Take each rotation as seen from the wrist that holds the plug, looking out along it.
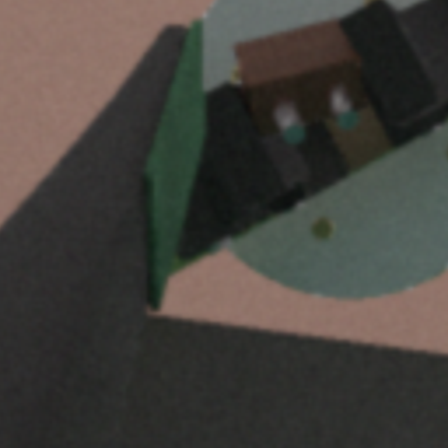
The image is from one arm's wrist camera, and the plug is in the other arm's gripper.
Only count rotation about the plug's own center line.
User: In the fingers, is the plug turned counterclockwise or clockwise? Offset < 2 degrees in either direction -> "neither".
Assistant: counterclockwise
